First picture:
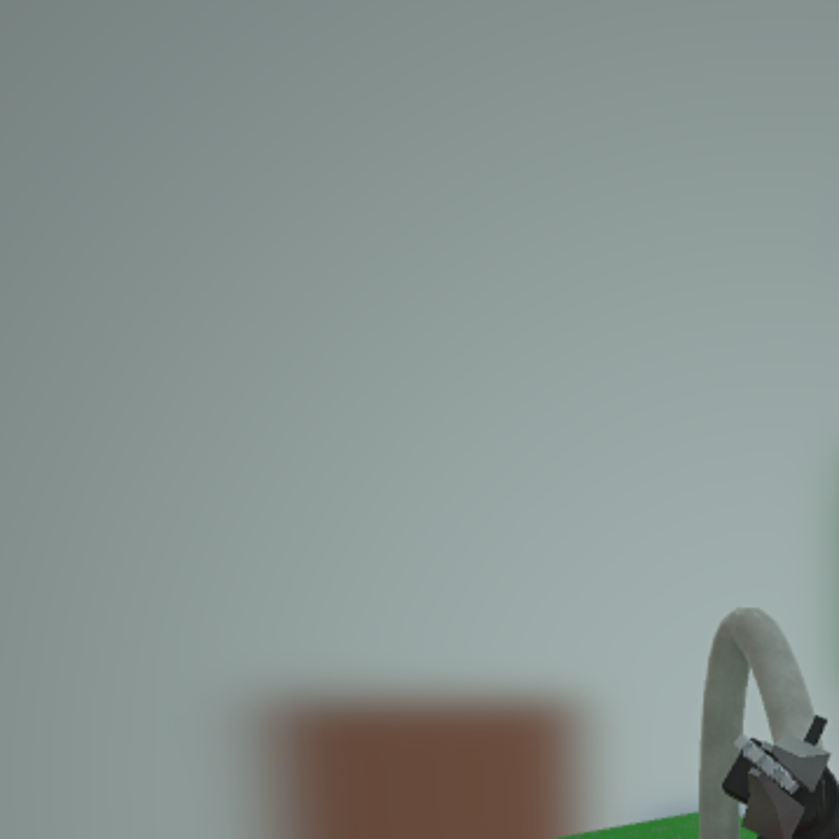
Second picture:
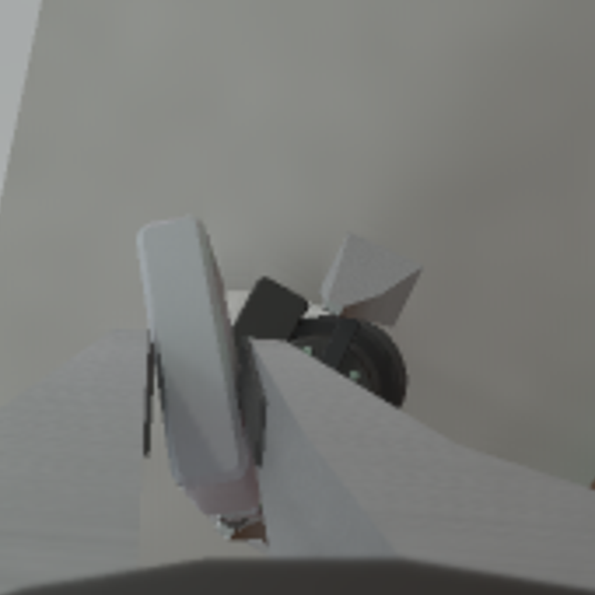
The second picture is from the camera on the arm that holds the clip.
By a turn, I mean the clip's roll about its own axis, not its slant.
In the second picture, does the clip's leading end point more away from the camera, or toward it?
away
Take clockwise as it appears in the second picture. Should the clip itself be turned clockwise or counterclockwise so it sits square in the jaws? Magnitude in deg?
clockwise, 11°
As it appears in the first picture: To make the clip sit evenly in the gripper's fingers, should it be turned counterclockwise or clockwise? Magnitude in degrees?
counterclockwise, 11°
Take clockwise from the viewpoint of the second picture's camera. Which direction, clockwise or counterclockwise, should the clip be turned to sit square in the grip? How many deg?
clockwise, 11°
